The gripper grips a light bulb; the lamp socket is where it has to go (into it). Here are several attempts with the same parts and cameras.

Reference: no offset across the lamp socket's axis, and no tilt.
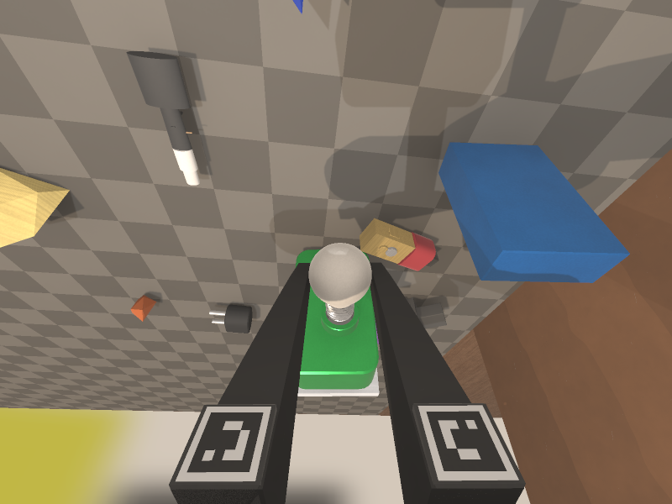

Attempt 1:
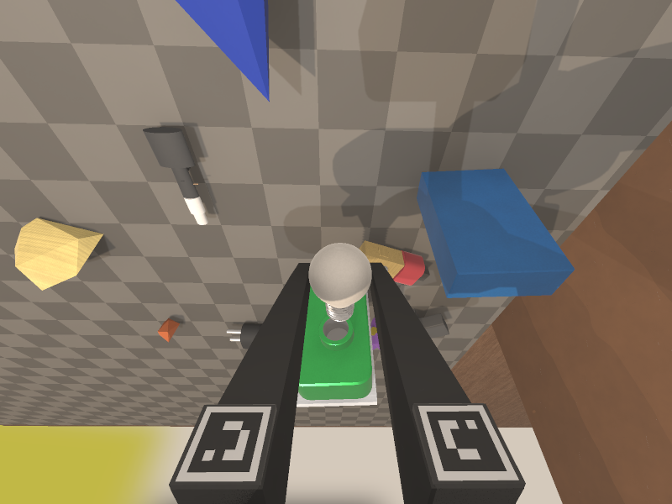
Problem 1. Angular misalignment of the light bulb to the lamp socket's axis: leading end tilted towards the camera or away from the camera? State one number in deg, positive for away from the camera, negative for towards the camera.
3

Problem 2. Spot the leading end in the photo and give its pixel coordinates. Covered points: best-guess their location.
(339, 309)

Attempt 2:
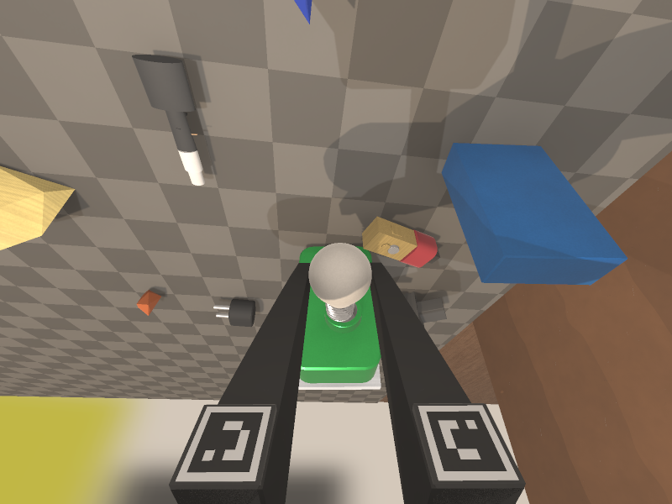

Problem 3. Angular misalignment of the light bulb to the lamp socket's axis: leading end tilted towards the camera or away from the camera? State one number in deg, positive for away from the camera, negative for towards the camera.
-2

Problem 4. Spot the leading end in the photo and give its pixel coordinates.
(339, 309)

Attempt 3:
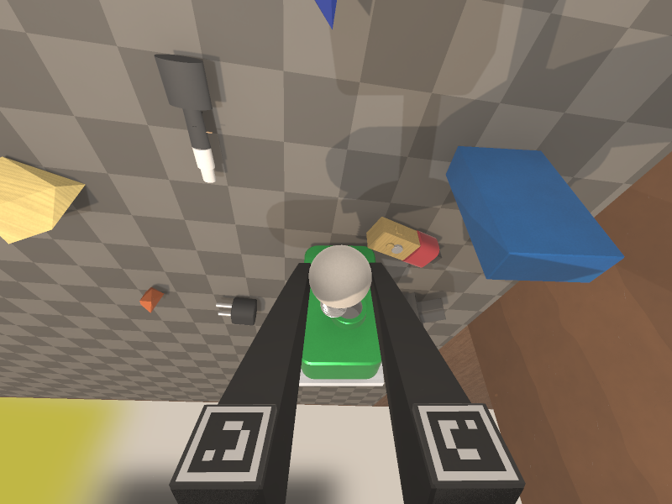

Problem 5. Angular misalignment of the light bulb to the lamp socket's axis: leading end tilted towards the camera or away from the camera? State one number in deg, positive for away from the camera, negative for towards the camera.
5

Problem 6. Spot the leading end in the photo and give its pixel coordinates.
(333, 305)

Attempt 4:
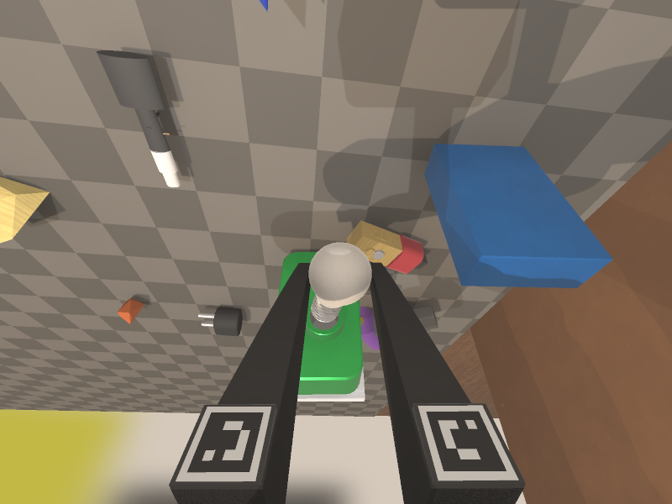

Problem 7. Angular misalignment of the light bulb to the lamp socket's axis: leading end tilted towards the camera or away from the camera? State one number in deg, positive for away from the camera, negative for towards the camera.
-1

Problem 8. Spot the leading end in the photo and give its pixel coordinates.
(324, 310)

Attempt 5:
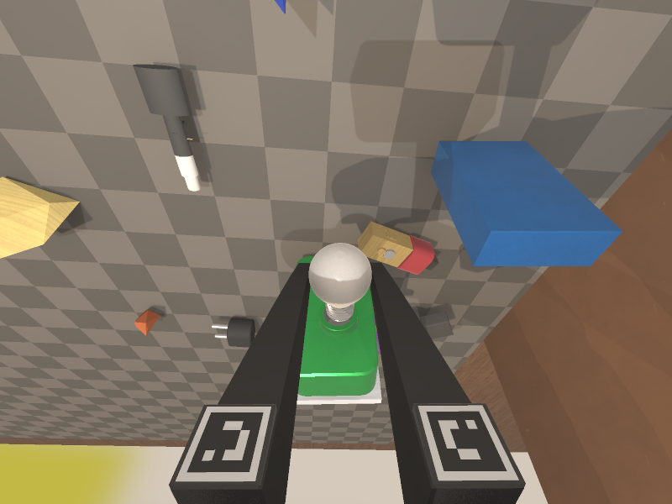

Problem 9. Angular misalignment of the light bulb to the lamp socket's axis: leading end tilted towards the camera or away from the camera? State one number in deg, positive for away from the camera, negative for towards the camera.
5

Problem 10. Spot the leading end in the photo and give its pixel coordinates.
(339, 309)

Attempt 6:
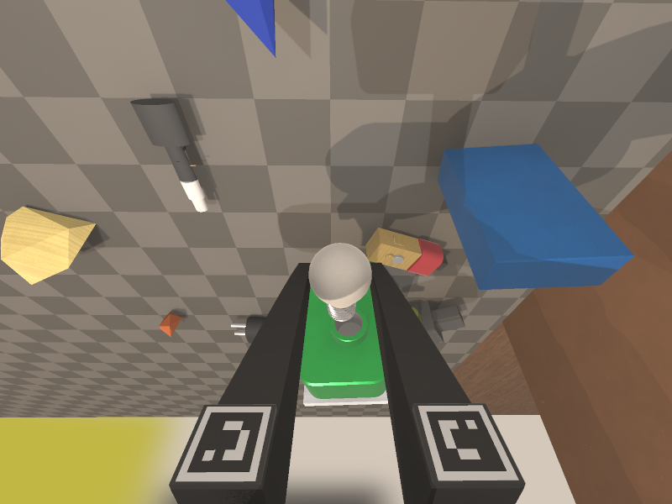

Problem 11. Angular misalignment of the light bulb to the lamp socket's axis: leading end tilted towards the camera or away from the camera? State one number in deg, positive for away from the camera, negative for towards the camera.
1

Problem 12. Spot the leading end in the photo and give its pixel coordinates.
(341, 309)

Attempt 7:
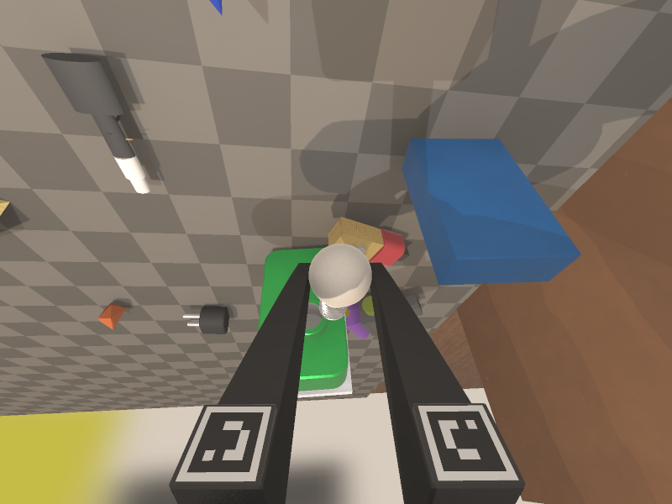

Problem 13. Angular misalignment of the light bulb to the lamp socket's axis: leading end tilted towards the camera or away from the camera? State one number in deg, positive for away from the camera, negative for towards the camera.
0

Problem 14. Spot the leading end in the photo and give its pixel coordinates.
(332, 308)
